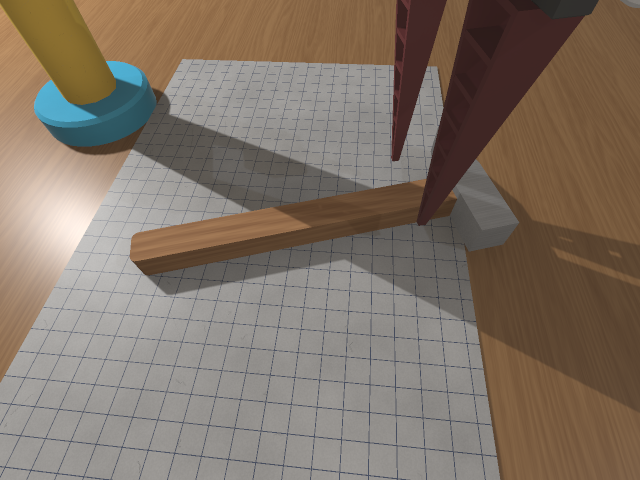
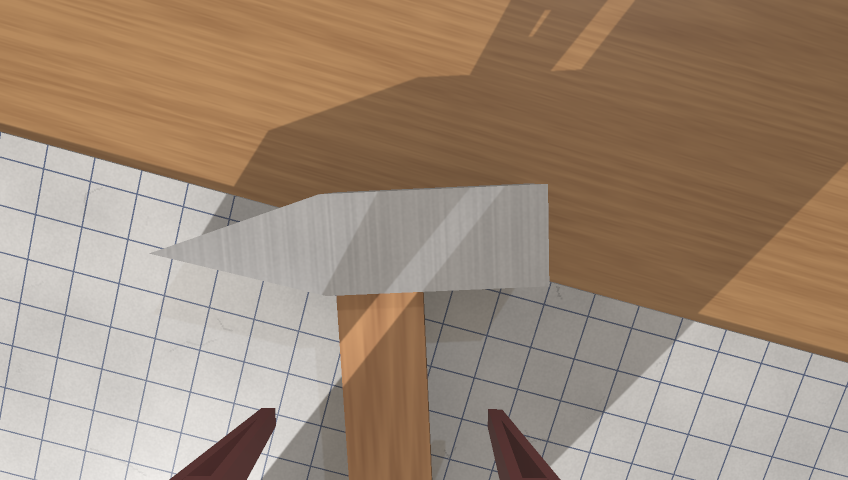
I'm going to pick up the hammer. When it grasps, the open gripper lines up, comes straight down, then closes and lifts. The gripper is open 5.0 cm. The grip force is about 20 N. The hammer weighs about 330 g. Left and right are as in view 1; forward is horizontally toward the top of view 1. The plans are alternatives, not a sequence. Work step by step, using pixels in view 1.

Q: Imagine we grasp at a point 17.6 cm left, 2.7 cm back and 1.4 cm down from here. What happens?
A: Open fingertips: [129, 210] and [118, 277]
Their height above the table: 0.8 cm
Way in: clear.
Between the pads: nothing. They close 0.7 cm to the side of it.
Answer: The fingers miss it, and close on air.

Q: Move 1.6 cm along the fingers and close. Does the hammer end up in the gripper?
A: Open fingertips: [392, 178] and [414, 236]
Their height above the table: 0.7 cm
Way in: clear.
The fingers overlap it by 1.1 cm from their tips.
Width at the pads: 2.0 cm
Once gripped, the pads press on it head-on.
Weight: about 330 g
Center of mass: [445, 197], 2.7 cm horizontally from the middle of where it's gripped
The pads can hold that.
Answer: Yes
